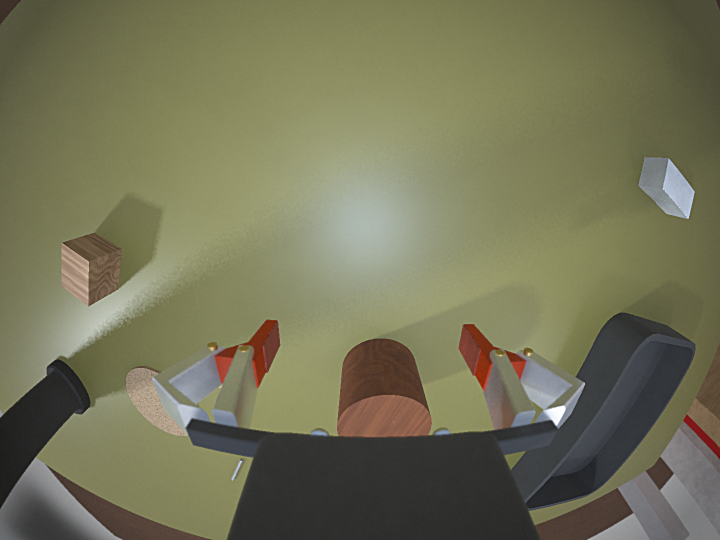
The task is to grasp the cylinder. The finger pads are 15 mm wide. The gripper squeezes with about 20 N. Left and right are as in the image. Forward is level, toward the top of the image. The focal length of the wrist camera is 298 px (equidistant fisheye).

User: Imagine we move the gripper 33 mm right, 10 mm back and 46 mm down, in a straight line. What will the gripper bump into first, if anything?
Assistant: Nothing

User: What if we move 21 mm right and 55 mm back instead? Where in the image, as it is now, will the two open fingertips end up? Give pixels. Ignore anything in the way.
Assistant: (326, 412) and (477, 408)

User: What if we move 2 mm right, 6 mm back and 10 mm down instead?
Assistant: (287, 334) and (456, 337)
